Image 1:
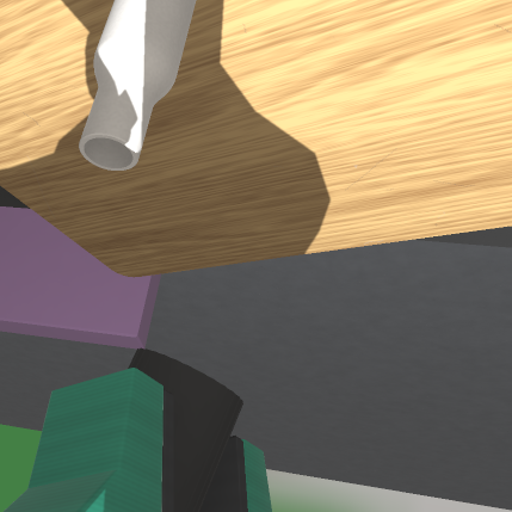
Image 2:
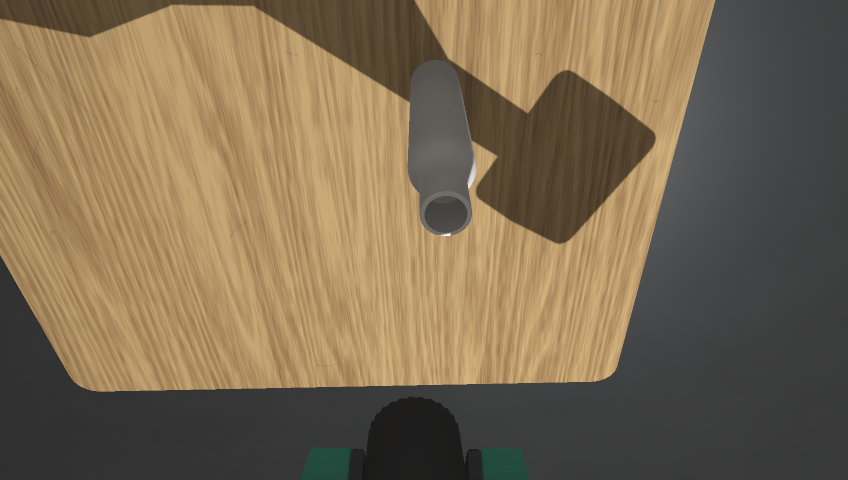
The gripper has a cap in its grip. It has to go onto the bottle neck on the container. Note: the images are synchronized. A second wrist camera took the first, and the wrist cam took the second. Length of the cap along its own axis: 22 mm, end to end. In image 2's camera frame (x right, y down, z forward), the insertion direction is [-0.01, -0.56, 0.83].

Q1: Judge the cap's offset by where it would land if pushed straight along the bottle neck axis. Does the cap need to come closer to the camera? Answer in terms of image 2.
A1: Yes.
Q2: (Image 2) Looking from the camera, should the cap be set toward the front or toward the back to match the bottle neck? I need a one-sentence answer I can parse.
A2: It should be set toward the front.
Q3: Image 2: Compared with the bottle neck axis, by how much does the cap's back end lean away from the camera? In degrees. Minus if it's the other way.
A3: -17.0
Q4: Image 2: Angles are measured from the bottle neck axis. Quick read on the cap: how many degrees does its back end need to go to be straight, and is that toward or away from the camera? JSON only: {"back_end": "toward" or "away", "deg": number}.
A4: {"back_end": "away", "deg": 17.0}
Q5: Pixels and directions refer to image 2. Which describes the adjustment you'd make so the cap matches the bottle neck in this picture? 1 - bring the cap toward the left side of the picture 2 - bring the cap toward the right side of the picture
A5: 2
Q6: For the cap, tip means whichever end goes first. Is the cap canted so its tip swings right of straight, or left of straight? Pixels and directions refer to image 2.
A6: Left
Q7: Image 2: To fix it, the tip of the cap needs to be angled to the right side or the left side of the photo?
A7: It needs to be angled to the right side.
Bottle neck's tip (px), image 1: x=108, y=153
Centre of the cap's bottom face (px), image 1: x=189, y=376
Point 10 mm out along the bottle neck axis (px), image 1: x=95, y=196
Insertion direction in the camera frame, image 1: [0.19, -0.79, 0.59]
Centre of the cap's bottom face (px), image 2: x=414, y=436
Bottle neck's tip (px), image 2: x=445, y=214
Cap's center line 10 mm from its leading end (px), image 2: x=415, y=474
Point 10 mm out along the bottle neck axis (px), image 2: x=447, y=239
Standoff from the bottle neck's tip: 41.7 mm
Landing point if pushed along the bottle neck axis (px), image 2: x=415, y=293
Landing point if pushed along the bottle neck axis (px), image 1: x=229, y=151
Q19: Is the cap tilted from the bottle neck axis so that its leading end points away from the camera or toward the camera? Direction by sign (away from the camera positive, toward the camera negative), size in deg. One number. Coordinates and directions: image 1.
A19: -10.6
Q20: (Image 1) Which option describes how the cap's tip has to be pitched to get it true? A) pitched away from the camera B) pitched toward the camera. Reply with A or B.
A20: A
